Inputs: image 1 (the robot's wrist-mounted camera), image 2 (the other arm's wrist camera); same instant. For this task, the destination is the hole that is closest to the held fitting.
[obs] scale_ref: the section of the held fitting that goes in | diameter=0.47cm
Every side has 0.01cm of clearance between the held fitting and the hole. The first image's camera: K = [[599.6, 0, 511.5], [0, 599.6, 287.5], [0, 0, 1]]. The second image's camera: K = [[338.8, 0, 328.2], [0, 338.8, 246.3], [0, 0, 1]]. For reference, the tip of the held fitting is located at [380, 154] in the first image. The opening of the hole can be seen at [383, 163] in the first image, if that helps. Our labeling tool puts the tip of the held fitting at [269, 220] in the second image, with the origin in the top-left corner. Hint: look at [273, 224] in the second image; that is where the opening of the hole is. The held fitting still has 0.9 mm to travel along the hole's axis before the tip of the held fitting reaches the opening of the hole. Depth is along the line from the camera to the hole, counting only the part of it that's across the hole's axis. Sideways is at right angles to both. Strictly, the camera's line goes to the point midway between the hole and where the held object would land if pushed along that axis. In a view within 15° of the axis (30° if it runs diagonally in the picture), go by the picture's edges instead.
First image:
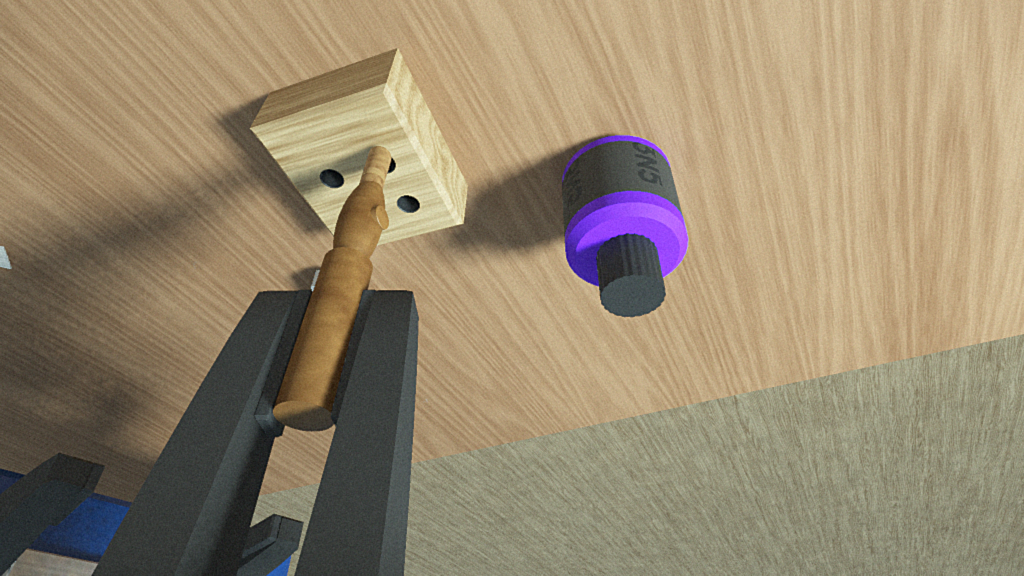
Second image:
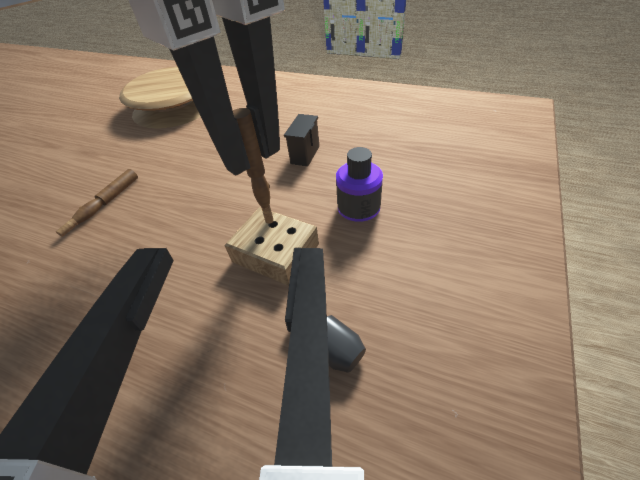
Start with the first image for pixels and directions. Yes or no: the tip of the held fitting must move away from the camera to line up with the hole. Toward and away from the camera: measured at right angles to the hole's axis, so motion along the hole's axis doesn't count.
yes
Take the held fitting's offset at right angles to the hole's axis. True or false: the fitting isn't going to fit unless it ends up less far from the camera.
False
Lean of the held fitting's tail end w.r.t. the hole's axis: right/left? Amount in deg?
0°
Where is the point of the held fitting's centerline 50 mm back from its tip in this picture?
[324, 346]
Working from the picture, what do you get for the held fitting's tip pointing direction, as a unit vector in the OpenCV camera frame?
[0.03, -0.74, 0.67]
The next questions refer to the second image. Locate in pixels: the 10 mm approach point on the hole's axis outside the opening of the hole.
[269, 211]
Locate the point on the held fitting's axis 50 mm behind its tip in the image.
[247, 139]
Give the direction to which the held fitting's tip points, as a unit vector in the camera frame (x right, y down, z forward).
[0.06, 0.65, 0.76]
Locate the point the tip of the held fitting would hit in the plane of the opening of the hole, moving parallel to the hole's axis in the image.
[269, 221]
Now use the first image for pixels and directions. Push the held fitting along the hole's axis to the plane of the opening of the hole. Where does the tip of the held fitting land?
[381, 152]
